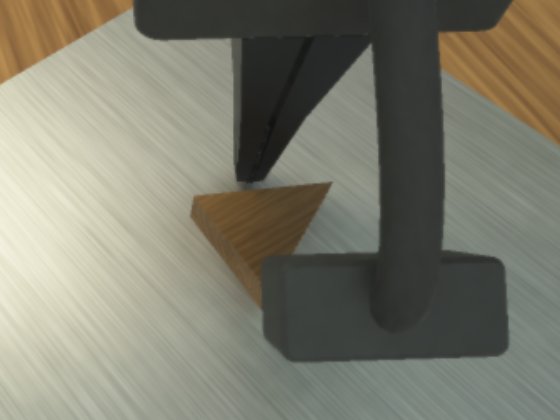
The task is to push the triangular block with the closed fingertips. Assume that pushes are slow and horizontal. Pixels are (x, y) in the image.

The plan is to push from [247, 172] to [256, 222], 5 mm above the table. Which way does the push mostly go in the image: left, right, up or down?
down

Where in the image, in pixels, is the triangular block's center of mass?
[261, 231]

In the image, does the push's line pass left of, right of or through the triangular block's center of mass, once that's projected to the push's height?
Through it

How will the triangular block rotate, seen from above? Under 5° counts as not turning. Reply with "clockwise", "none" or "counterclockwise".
none
